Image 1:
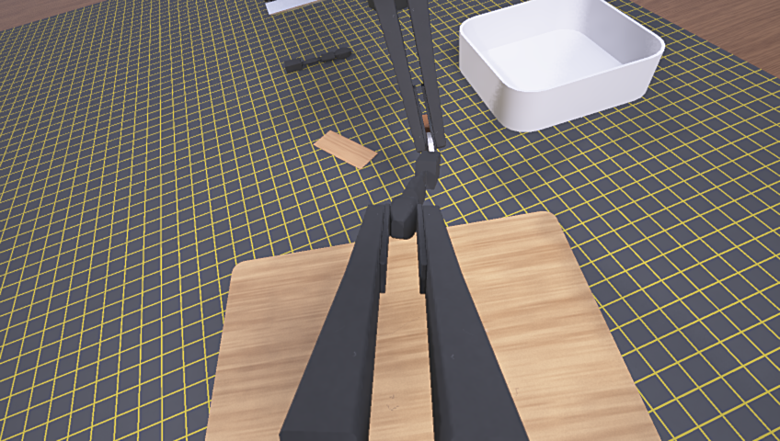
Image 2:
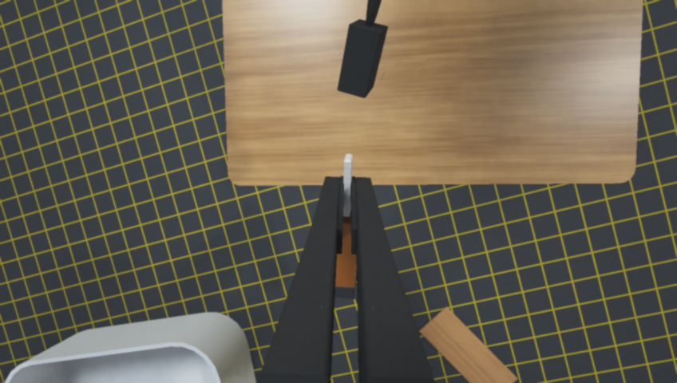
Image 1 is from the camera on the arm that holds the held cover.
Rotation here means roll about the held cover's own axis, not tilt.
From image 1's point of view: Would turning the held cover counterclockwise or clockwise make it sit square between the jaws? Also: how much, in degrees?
1° counterclockwise
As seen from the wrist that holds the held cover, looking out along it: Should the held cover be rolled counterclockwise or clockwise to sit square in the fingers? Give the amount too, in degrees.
1° counterclockwise
